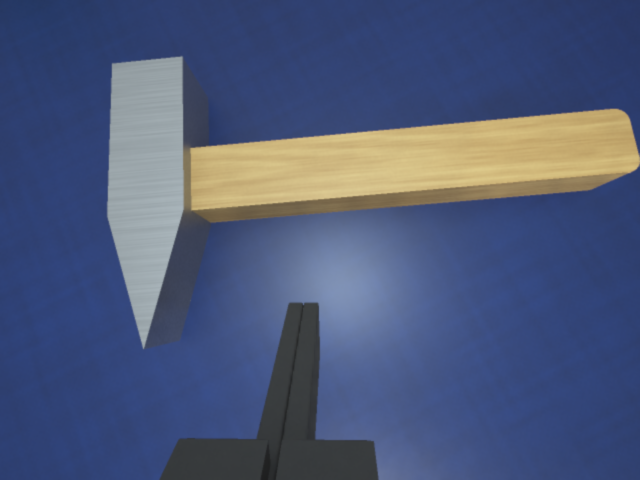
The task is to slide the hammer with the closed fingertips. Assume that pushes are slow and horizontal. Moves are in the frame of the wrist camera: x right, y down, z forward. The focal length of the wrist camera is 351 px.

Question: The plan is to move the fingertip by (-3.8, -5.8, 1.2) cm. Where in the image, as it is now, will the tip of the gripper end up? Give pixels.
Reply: (199, 154)

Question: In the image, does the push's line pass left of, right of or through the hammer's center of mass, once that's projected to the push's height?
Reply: Right of it

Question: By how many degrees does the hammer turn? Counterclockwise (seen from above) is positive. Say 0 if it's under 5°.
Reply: 24
